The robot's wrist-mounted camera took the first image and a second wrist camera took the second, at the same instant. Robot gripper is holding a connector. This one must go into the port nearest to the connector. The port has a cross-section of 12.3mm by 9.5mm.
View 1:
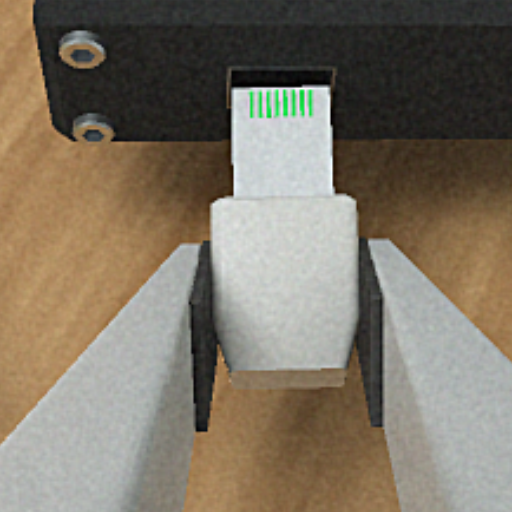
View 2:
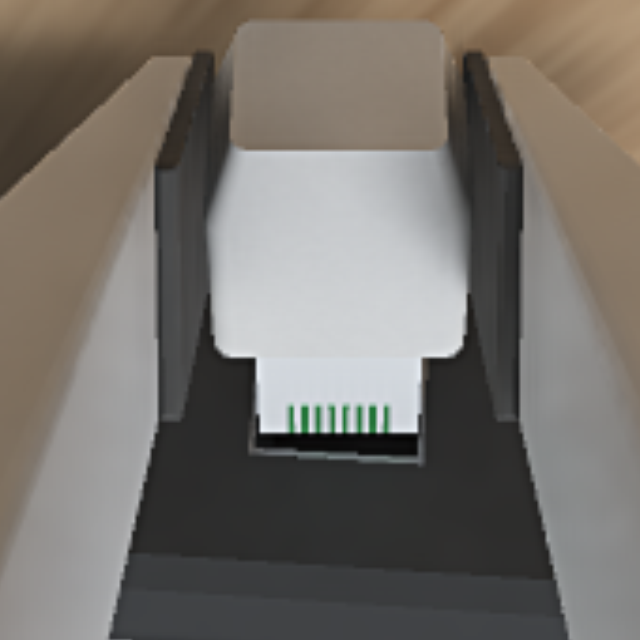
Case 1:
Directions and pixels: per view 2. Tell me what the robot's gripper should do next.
Swing the connector's rear end 2° to the left and 12° toward the viewer, pivoting on its tip. Twist it 4° clockwise, as seen from its rear end. Then push it straight in.
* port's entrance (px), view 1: [280, 87]
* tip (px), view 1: [280, 97]
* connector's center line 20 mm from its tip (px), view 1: [285, 254]
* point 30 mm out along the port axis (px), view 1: [293, 306]
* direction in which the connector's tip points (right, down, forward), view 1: [-0.03, -0.96, 0.29]
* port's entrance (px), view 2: [339, 405]
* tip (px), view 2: [338, 395]
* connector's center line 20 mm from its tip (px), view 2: [338, 231]
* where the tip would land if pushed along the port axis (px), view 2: [339, 401]
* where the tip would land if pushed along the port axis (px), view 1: [280, 89]
